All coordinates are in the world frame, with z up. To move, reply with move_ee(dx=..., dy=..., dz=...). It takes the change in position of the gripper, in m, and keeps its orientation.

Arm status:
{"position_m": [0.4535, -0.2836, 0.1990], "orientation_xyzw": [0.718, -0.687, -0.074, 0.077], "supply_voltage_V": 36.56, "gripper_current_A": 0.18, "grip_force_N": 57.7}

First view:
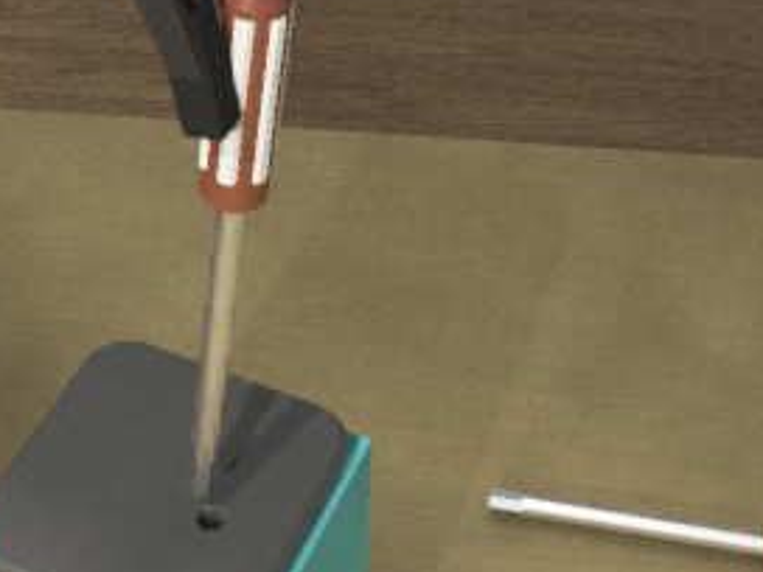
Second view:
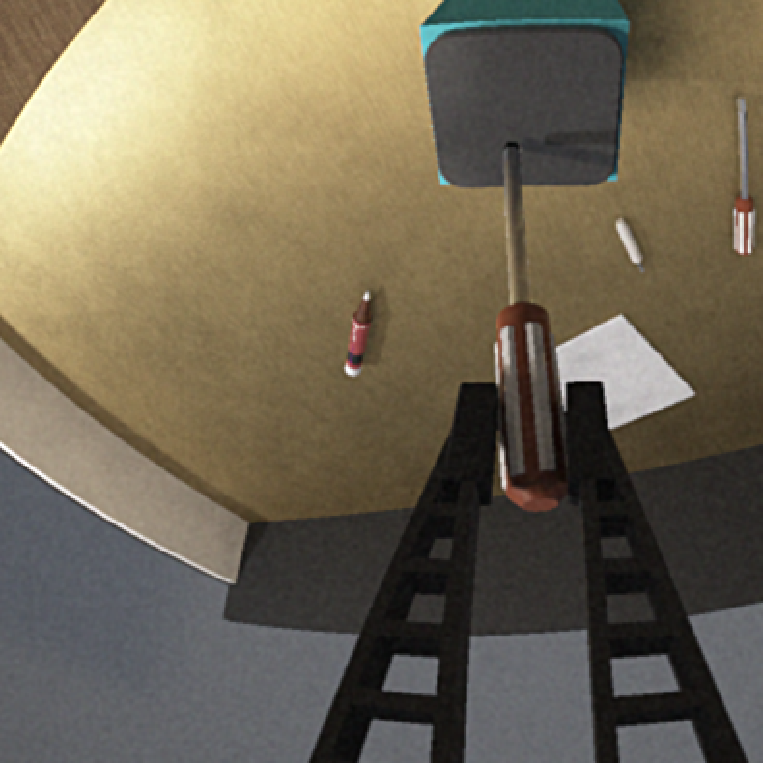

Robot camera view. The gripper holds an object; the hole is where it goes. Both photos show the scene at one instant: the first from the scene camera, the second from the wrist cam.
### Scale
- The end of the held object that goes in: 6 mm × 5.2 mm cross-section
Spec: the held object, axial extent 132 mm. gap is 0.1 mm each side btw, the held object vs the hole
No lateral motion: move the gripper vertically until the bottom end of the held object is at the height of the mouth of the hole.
move_ee(dx=0.0000, dy=0.0000, dz=-0.0081)
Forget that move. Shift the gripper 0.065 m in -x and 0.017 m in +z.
move_ee(dx=-0.0650, dy=0.0000, dz=0.0170)
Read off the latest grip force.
57.7 N
